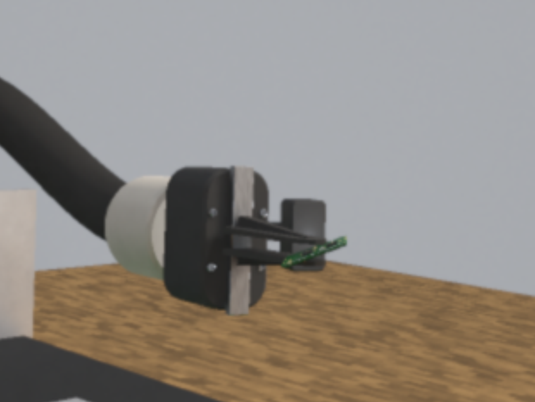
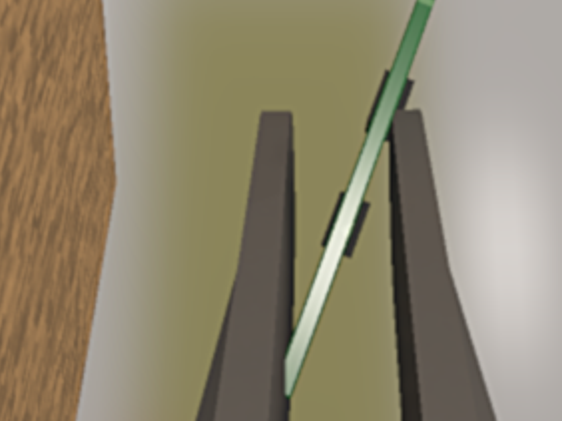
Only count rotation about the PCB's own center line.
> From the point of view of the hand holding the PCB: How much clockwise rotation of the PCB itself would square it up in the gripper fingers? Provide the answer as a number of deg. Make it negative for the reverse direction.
-22
